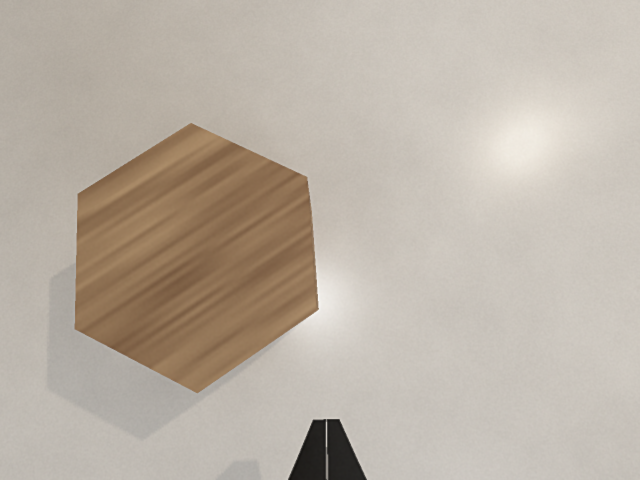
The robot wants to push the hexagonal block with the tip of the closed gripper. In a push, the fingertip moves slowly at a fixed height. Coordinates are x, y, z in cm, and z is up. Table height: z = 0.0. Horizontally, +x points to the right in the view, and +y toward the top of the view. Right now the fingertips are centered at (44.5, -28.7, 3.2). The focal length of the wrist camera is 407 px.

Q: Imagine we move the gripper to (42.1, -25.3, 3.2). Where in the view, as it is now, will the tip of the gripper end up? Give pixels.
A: (227, 293)

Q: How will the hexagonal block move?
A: It slides along with almost no turn.
